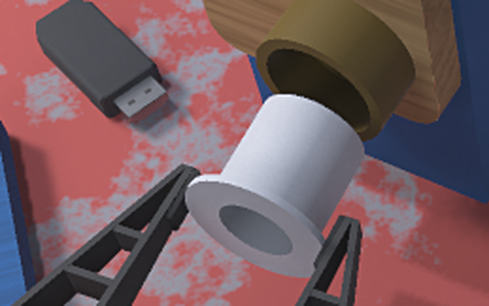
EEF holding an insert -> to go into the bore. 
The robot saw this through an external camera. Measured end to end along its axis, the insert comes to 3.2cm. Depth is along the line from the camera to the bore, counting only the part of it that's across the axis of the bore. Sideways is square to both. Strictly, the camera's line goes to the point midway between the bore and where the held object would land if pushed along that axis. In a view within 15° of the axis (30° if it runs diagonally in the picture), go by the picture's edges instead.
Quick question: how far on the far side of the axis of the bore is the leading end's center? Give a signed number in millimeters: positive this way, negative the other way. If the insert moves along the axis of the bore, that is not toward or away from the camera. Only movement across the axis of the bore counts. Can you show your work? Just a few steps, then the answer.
Leading end at (313, 131), bore at (318, 91)
Gap along the axis ≈ 8.1 mm
Pushed straight in, it lands at (330, 108)
Its miss has a component of 6.6 px farther from the camera
Scale that way ≈ 1.8 px/mm
Offset = 6.6 / 1.8 = 3.7 mm
So: 3.7

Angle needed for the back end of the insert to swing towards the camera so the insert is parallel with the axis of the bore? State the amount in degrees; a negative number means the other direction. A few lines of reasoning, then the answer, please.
If it were straight, the insert would be seen about 64° from end-on
It's seen about 62° from end-on
Its back end leans 64 - 62 = 2° closer to the camera, so its leading end points farther from the camera
So: -2
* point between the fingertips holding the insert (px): (271, 198)
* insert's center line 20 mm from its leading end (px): (277, 193)
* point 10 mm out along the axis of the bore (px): (297, 120)
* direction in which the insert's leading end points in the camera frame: [0.37, -0.81, 0.45]
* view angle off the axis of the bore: 63 degrees
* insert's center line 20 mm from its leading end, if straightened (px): (271, 191)
